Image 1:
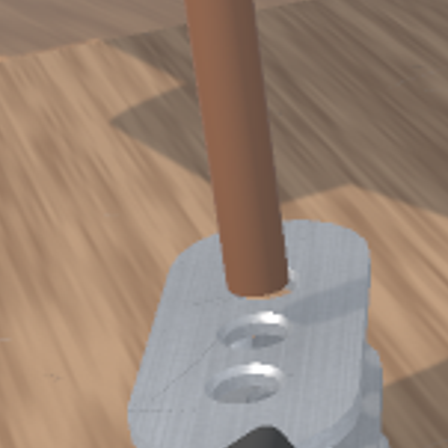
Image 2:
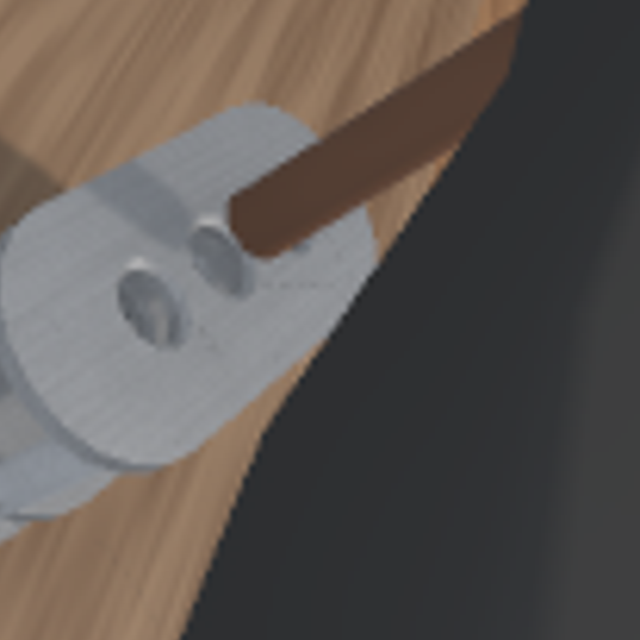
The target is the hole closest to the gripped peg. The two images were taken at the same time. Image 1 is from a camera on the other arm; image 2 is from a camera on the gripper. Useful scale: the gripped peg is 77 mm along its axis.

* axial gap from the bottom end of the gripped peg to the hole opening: 5.9 mm
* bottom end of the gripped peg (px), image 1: x=258, y=282
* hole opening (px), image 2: x=223, y=257
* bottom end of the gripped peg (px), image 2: x=253, y=227
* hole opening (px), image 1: x=255, y=331
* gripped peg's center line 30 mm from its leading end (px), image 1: x=223, y=30
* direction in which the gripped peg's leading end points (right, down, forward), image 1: [0.09, 0.83, 0.55]
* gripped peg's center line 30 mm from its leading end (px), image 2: x=482, y=82
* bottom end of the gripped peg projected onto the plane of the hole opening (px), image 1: x=264, y=327
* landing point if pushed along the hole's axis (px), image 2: x=213, y=250
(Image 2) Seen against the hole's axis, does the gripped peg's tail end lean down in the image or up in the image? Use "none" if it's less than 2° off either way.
none
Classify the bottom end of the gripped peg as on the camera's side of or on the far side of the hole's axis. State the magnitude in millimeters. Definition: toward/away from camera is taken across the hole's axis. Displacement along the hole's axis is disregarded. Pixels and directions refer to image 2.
camera's side, 0.7 mm
